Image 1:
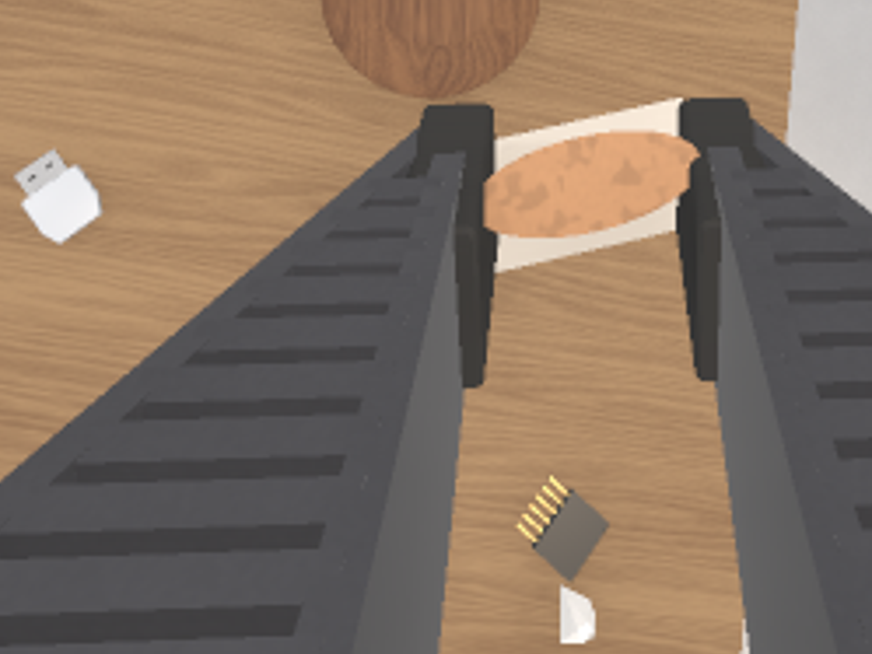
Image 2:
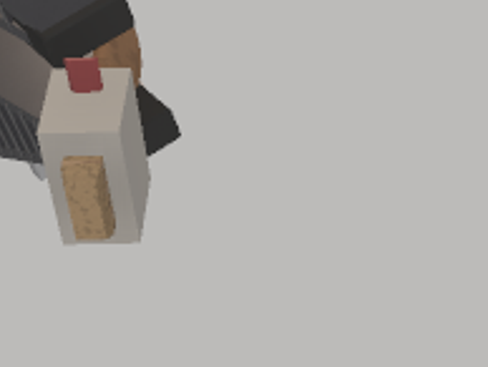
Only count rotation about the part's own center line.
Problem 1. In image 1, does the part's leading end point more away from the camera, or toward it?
Away

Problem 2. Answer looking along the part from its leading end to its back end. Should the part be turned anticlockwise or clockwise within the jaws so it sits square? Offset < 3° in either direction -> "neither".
Anticlockwise

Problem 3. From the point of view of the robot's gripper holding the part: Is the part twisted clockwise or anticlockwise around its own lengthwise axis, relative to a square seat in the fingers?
Anticlockwise

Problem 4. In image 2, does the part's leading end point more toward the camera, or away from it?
Toward

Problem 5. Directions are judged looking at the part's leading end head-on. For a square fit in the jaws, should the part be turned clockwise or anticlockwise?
Anticlockwise
